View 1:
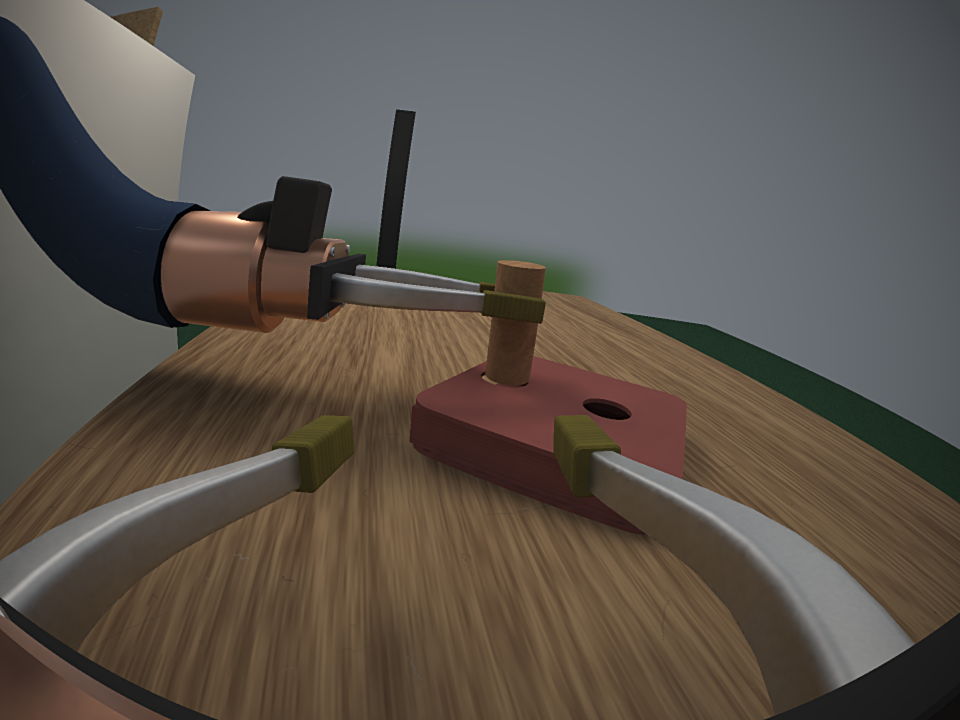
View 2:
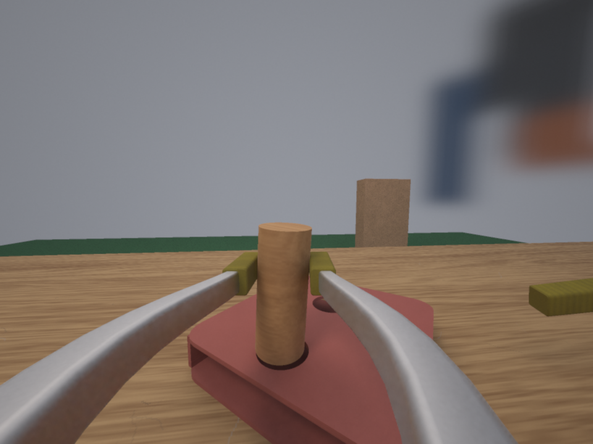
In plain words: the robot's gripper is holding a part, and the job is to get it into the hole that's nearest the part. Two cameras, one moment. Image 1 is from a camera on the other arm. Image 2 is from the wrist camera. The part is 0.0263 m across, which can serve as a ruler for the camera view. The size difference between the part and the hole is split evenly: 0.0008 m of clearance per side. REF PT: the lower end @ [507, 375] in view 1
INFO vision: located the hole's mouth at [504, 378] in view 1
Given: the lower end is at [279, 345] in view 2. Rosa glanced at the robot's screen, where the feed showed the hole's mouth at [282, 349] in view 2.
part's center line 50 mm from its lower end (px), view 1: [518, 292]
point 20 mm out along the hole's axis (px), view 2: [282, 314]
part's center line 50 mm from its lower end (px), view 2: [284, 256]
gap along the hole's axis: 0.1 cm
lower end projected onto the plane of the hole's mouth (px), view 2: [279, 347]
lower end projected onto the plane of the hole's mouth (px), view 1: [507, 377]
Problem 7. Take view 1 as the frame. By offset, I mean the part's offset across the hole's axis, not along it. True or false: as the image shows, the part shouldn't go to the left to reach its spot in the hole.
False
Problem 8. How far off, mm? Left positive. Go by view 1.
-1 mm
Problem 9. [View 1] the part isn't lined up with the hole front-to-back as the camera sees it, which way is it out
back, away from the camera
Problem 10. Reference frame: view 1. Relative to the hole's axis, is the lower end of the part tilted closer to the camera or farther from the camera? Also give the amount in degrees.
farther, 3°
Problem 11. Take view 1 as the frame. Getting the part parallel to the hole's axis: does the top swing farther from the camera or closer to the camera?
farther
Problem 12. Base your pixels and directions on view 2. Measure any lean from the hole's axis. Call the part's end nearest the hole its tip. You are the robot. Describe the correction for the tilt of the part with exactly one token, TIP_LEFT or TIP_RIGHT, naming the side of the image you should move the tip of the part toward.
TIP_RIGHT
